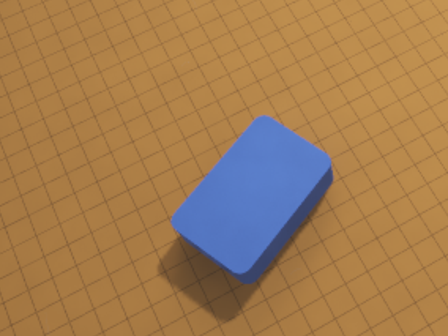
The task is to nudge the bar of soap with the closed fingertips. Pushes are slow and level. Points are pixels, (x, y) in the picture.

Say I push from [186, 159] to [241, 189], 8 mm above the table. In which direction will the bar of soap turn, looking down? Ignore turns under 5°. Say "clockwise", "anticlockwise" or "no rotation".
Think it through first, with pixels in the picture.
In the picture, it goes mostly right.
The center of mass is at [256, 198].
The push's line passes through the center of mass.
Pushing right, through the center of mass, slides it with almost no turn.
Answer: no rotation
